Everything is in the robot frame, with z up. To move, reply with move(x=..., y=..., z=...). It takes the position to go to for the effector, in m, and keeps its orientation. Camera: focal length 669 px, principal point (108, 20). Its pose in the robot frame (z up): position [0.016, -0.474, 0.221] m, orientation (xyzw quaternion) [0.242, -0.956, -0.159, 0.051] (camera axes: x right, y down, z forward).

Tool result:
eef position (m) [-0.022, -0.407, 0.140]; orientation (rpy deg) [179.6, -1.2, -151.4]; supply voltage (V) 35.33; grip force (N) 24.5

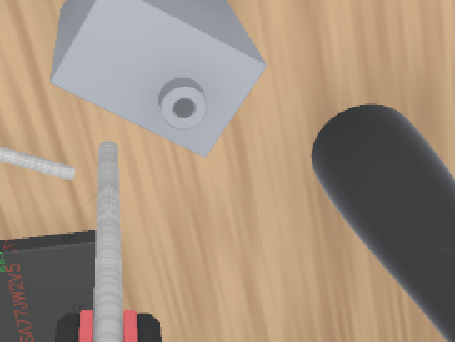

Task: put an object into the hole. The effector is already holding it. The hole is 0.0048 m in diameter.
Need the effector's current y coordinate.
-0.407
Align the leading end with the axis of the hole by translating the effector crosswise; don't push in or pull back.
move(x=-0.033, y=-0.422, z=0.140)
